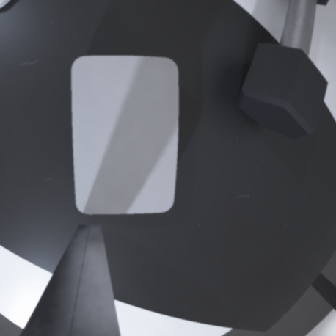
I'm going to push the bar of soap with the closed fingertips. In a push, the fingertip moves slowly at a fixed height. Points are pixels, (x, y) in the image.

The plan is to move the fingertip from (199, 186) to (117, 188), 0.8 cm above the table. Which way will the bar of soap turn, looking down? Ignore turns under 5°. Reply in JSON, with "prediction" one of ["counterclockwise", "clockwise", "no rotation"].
{"prediction": "clockwise"}
